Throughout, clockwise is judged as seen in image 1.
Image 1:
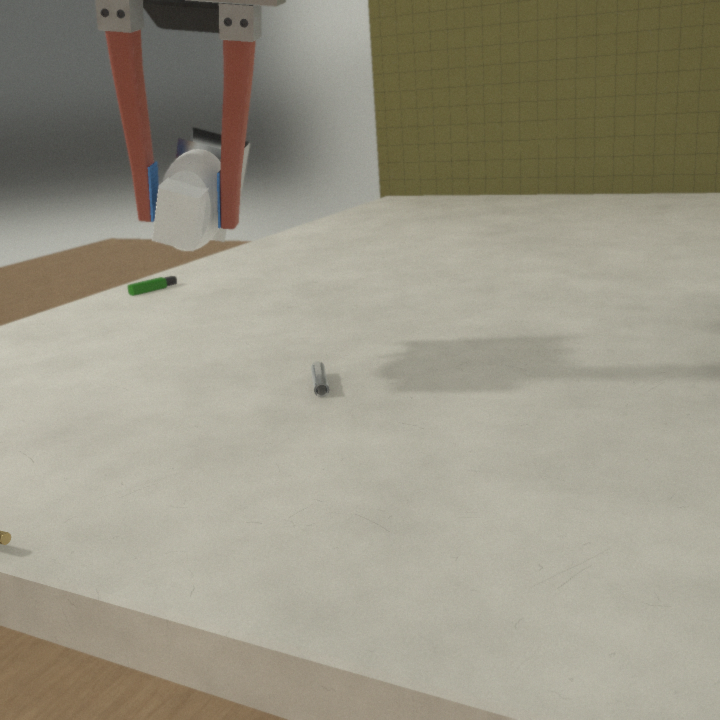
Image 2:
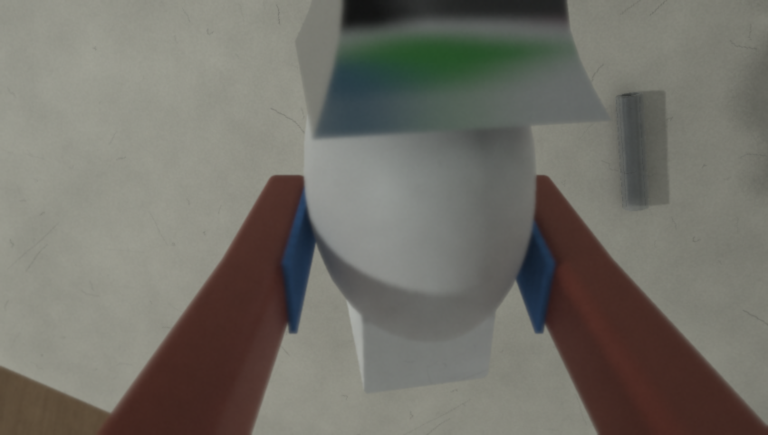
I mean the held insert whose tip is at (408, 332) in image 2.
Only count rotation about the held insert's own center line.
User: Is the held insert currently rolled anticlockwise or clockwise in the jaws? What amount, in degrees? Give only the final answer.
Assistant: clockwise, 10.1 deg
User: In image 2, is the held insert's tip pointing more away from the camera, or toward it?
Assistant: away
